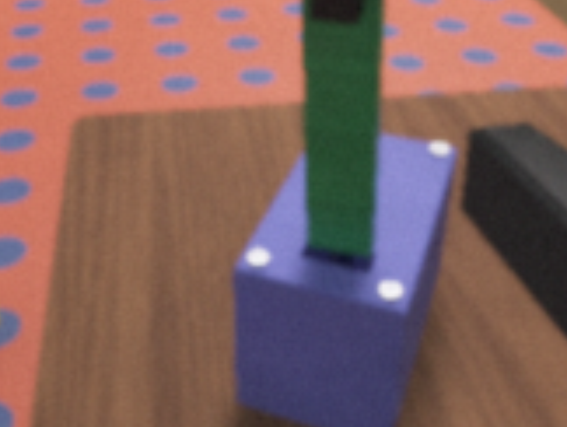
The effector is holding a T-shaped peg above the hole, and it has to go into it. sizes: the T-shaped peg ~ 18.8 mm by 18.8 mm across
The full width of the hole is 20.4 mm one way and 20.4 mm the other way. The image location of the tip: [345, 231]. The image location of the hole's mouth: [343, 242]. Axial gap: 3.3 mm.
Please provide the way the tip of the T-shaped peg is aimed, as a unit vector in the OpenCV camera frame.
[0.08, 0.80, 0.60]
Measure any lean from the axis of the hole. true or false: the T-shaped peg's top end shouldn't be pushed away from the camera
false
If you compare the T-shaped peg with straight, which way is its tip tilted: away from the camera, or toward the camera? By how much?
Away from the camera, 6 degrees
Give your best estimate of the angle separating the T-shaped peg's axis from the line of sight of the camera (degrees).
46
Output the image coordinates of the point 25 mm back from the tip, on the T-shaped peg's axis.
[346, 165]
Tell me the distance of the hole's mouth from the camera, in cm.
25.0 cm
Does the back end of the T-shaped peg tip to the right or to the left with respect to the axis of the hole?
left
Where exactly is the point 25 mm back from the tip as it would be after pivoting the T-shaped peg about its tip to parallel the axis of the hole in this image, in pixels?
[350, 160]
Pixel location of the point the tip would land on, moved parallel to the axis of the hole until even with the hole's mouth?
[344, 240]
